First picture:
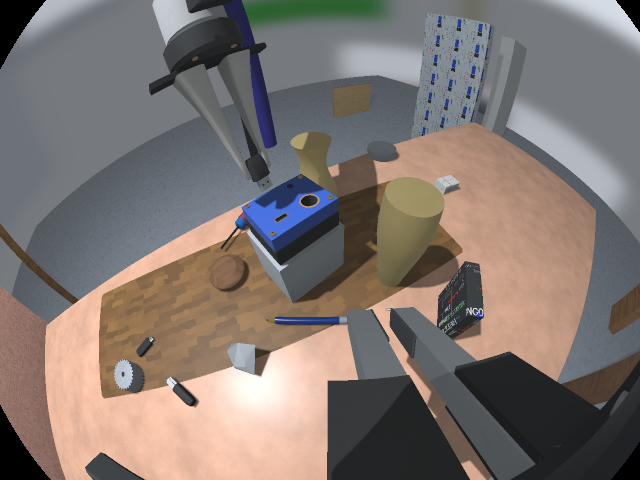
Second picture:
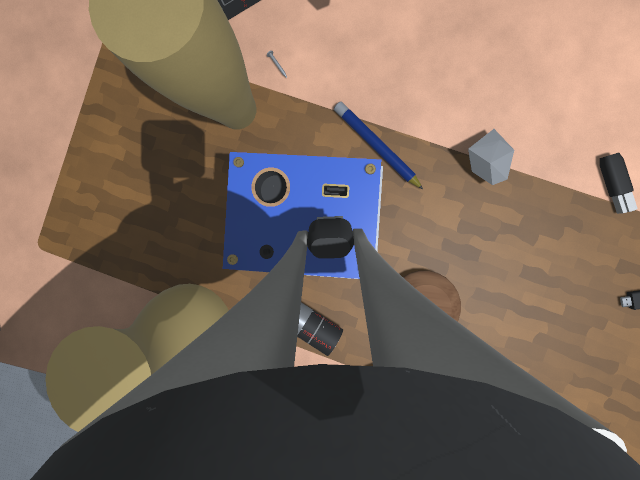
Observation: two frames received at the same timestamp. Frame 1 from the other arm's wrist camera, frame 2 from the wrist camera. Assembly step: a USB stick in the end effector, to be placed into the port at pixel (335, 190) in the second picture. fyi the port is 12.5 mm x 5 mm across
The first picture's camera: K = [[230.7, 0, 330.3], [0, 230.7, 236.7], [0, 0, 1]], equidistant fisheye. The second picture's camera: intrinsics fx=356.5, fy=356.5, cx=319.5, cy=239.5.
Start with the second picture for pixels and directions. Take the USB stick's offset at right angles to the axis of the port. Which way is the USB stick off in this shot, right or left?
It's off to the left.
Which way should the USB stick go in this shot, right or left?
It should go right.
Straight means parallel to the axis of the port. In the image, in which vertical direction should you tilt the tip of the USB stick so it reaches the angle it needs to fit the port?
Down
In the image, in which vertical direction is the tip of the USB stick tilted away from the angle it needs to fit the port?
Up
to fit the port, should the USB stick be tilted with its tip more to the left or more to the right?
right
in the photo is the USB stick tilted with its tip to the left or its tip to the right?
left
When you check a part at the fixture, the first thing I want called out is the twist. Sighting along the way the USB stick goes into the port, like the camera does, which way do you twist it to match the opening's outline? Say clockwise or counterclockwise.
clockwise
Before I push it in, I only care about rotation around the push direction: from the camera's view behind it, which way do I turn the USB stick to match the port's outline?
Clockwise
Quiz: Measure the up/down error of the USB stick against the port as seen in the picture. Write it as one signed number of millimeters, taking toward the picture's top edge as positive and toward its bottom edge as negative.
-17.3 mm
